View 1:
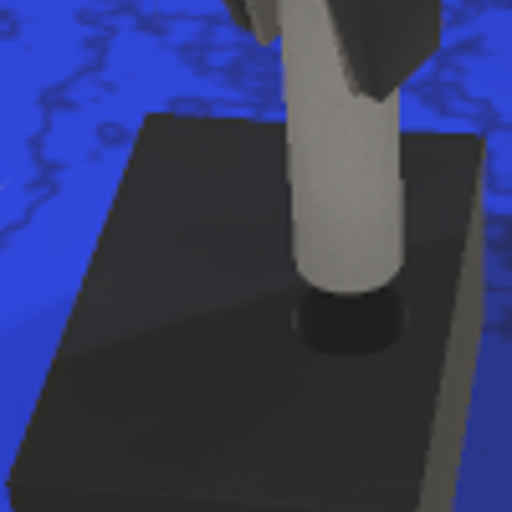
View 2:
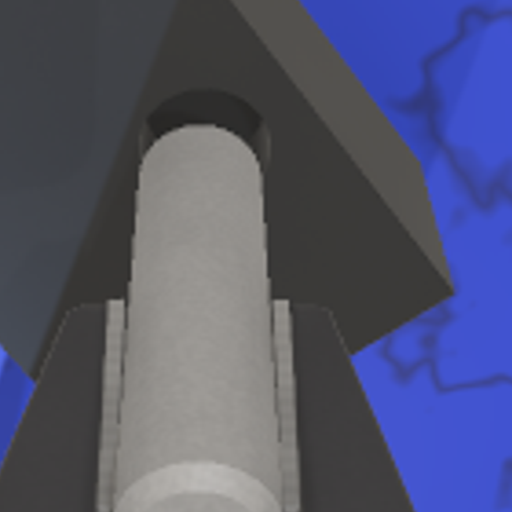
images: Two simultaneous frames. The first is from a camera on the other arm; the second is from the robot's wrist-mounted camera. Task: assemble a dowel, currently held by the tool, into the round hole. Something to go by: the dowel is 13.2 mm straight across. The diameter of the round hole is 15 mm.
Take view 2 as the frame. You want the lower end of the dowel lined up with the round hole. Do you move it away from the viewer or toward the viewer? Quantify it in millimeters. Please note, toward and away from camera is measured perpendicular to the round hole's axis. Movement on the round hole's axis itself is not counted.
0.6 mm away

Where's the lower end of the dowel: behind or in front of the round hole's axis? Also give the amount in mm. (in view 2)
0.6 mm in front

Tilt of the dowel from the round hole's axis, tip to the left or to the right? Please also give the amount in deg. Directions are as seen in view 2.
0°
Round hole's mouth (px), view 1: [350, 316]
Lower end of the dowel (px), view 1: [349, 268]
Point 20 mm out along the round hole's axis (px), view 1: [345, 190]
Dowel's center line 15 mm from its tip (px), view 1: [345, 170]
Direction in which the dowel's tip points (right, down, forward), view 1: [0.01, 0.71, 0.70]
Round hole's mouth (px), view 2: [204, 149]
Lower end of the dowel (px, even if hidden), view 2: [200, 173]
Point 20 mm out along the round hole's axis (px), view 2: [205, 235]
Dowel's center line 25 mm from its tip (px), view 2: [199, 292]
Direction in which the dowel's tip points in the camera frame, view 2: [0.00, -0.34, 0.94]
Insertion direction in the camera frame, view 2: [0.00, -0.34, 0.94]
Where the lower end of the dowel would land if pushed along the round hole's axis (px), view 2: [200, 144]
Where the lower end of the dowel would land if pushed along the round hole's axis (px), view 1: [351, 312]
